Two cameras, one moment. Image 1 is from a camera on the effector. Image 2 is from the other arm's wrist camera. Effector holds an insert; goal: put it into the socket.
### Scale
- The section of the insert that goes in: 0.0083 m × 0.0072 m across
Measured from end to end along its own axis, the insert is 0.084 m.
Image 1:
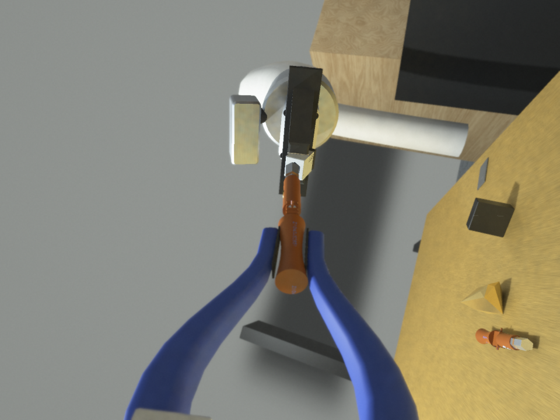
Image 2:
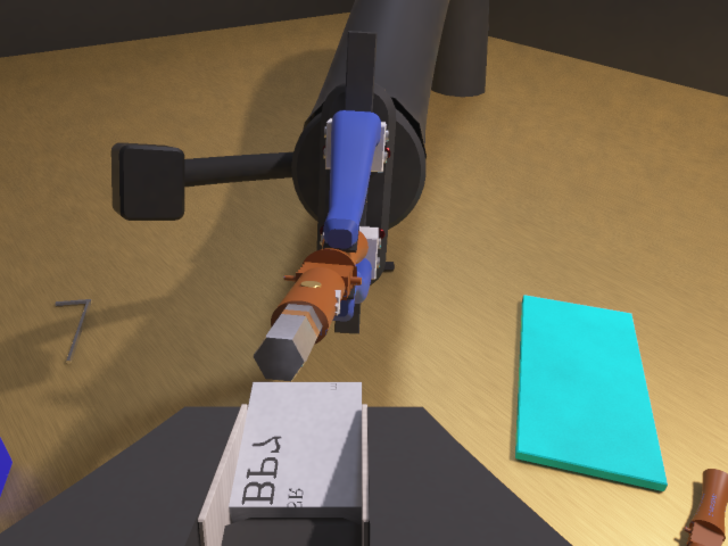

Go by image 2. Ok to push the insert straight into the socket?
No. Tilt the insert's rear end 9° left and 22° closer to the camera, pivoting on its tip. Roll it 2° clockwise, as seen from its rear end. Move the insert 5.3 mm right and 4.0 mm closer to the camera. Then guide it straight in.
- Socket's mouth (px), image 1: x=294, y=168
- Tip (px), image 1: x=292, y=168
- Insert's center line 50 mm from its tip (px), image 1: x=291, y=223
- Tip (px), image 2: x=278, y=359
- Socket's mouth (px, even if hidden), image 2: x=310, y=411
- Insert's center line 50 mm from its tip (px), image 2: x=327, y=275
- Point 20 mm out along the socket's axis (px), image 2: x=319, y=311
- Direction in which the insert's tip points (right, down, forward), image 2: [-0.09, 0.25, -0.96]
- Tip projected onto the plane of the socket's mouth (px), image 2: x=268, y=427
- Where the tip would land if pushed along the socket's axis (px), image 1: x=299, y=160

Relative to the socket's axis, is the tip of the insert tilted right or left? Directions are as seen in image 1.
Left
